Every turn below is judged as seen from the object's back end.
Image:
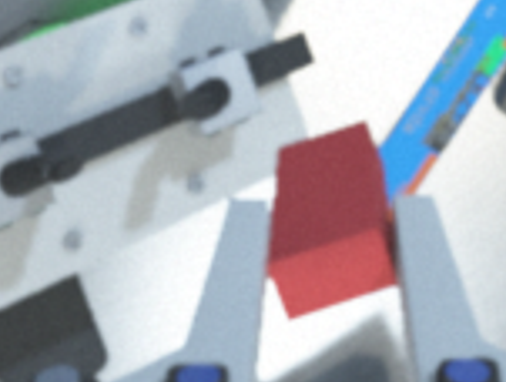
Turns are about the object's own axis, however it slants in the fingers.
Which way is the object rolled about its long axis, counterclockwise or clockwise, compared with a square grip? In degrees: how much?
Counterclockwise, 19°
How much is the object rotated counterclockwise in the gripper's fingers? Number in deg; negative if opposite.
19
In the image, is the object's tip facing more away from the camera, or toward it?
Away
